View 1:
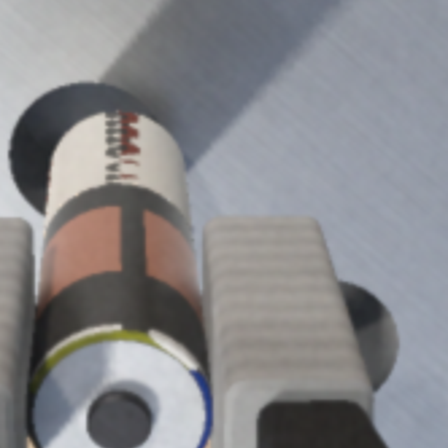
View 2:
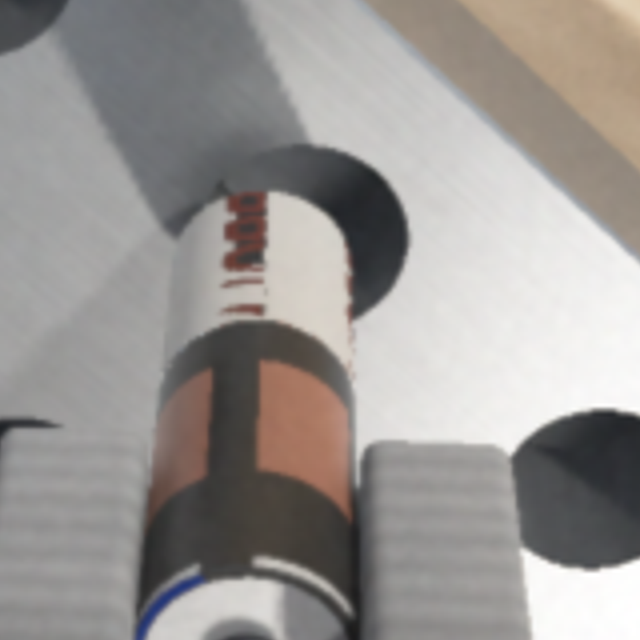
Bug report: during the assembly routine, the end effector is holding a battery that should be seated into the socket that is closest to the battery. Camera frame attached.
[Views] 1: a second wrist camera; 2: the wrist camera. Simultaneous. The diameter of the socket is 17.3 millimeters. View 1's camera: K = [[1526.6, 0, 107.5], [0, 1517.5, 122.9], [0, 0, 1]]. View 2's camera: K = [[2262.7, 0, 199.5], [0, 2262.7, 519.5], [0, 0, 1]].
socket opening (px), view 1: (87, 156)
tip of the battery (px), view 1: (117, 173)
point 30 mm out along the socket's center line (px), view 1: (81, 274)
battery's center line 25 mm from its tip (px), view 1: (118, 274)
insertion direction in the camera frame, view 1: [0.00, -0.34, 0.94]
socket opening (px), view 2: (303, 241)
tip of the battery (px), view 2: (261, 269)
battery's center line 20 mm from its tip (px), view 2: (256, 403)
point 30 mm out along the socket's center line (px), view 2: (302, 442)
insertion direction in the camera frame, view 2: [0.04, -0.58, 0.82]
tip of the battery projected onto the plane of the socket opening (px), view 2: (262, 239)
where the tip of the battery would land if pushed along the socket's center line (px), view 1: (117, 156)
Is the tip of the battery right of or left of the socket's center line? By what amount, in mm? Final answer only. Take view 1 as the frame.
3.3 mm right
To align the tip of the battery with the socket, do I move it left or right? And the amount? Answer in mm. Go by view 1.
3.3 mm left
